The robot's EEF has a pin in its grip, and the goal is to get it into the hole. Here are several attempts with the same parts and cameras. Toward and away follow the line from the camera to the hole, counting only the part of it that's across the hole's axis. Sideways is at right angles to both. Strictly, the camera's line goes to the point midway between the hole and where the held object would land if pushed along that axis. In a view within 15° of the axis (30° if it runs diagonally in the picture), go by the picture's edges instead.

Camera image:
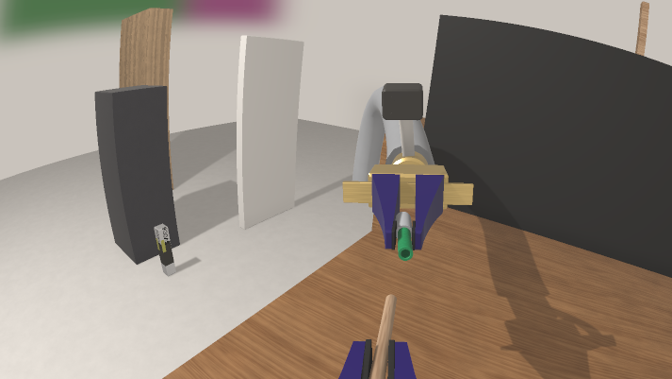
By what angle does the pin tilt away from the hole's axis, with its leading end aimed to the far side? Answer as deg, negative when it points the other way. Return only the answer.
5
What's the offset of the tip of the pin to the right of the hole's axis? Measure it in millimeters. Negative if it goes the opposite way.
-7.4
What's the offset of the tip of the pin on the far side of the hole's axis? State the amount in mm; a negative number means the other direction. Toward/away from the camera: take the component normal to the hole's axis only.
-0.4
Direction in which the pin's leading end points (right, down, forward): [0.09, -0.21, 0.97]

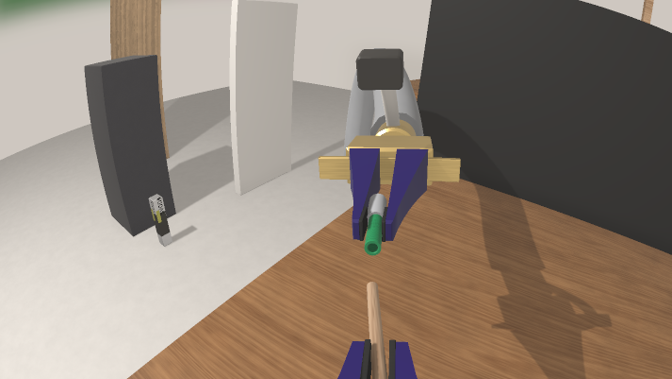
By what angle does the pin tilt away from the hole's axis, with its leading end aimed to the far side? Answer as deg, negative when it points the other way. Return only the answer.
2
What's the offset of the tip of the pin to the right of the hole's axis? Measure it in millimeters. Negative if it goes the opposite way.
1.6
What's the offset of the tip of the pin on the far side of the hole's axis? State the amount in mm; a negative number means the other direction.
0.9
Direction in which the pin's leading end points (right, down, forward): [-0.08, -0.39, 0.92]

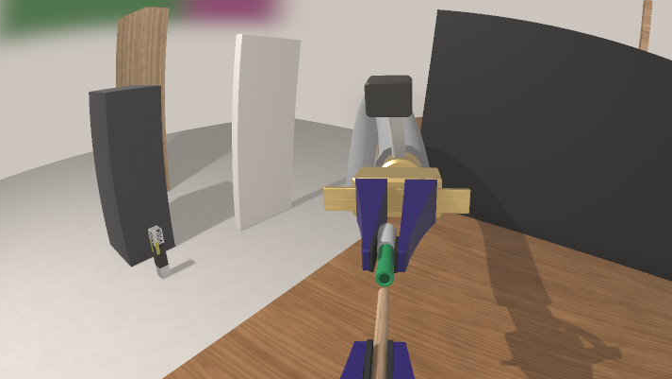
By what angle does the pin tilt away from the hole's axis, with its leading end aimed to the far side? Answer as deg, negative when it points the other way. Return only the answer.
0
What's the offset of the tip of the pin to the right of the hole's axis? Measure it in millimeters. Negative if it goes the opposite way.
0.0
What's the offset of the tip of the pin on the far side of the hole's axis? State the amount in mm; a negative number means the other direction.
0.0
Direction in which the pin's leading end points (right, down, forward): [0.03, -0.30, 0.95]

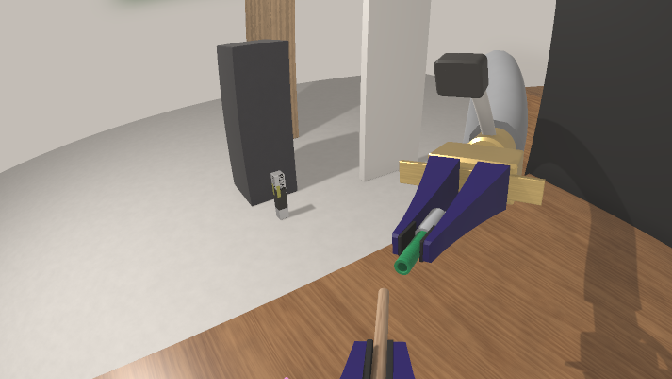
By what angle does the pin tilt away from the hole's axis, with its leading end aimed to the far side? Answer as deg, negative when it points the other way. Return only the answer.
18
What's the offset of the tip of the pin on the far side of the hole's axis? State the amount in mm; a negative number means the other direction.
-0.1
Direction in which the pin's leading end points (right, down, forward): [0.03, -0.30, 0.95]

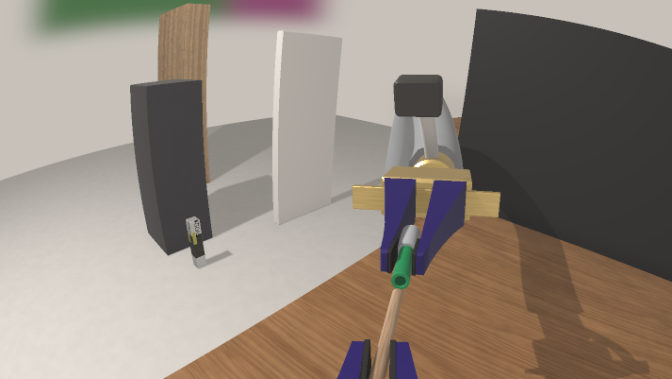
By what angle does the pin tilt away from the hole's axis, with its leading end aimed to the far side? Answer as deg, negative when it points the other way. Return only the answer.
0
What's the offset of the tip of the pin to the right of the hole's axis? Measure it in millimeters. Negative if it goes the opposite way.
0.0
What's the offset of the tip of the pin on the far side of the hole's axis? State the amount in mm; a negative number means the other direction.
0.0
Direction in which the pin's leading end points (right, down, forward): [0.15, -0.30, 0.94]

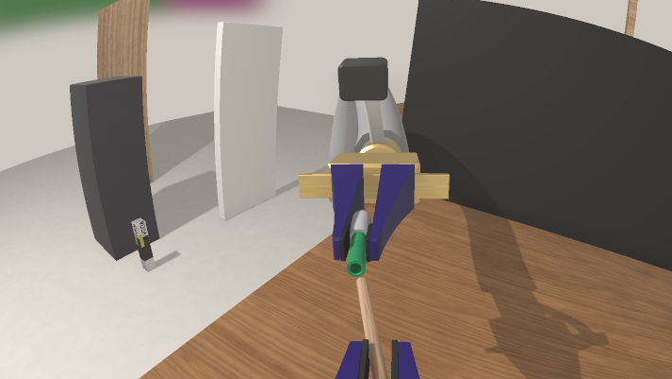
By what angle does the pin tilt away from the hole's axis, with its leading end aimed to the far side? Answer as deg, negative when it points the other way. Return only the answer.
-6
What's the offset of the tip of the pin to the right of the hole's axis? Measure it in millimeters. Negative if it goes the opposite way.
3.2
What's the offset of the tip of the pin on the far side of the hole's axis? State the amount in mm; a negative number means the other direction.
0.8
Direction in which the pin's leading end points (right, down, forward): [-0.17, -0.45, 0.88]

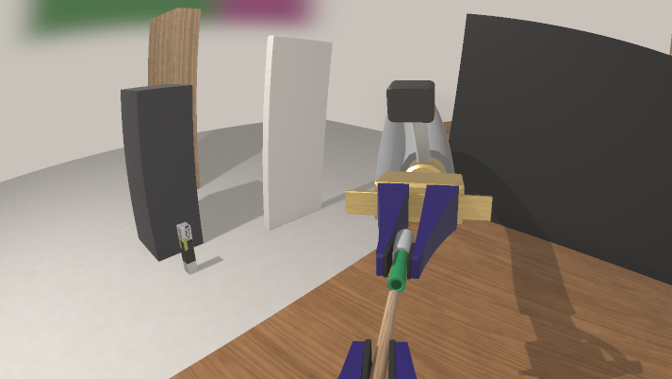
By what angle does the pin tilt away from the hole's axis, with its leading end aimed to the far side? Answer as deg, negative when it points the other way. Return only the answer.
1
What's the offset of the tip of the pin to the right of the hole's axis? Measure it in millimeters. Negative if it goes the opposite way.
-0.4
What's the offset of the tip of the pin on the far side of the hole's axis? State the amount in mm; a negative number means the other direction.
-1.6
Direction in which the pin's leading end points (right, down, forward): [0.12, -0.28, 0.95]

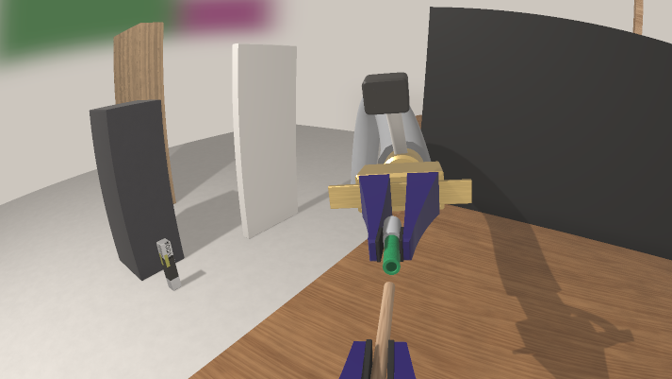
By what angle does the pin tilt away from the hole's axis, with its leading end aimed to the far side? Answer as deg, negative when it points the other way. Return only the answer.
-5
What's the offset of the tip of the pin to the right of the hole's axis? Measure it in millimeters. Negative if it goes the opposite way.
-0.7
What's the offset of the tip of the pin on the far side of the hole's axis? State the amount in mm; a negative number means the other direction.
-1.0
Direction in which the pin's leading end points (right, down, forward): [0.08, -0.39, 0.92]
